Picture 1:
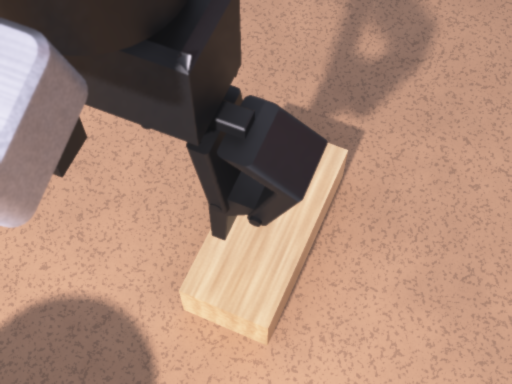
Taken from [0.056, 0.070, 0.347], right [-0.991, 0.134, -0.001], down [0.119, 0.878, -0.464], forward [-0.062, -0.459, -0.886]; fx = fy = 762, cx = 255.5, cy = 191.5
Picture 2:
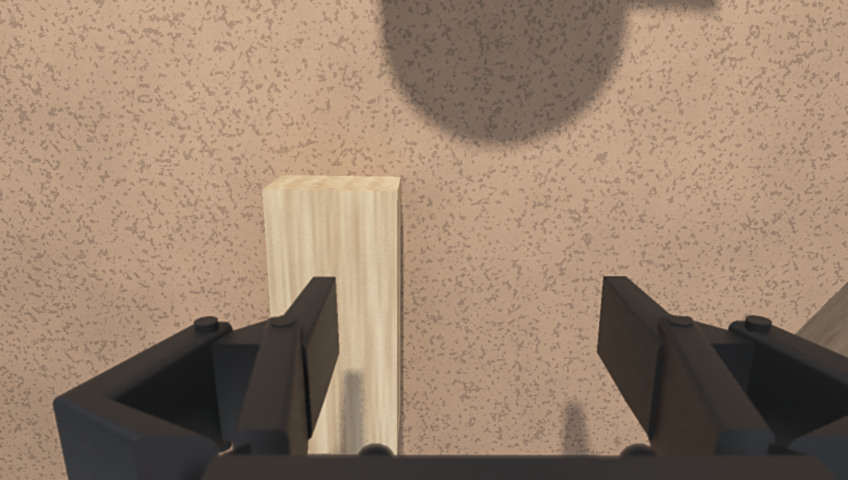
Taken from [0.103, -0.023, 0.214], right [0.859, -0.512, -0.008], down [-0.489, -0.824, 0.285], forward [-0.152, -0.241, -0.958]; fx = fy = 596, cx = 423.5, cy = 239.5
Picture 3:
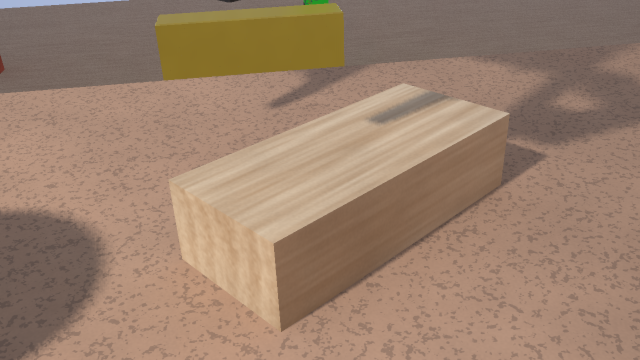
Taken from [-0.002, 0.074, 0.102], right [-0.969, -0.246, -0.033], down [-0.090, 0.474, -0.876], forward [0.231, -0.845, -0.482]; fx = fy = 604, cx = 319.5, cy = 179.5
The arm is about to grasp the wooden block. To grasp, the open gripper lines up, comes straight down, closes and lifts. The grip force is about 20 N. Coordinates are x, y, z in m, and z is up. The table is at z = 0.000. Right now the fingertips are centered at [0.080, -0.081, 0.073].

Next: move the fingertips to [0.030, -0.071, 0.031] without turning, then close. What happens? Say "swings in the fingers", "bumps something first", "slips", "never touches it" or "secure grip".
never touches it

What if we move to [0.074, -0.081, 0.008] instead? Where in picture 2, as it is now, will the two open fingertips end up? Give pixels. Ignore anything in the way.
[349, 251] and [534, 250]

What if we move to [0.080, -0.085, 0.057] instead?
[352, 302] and [589, 301]
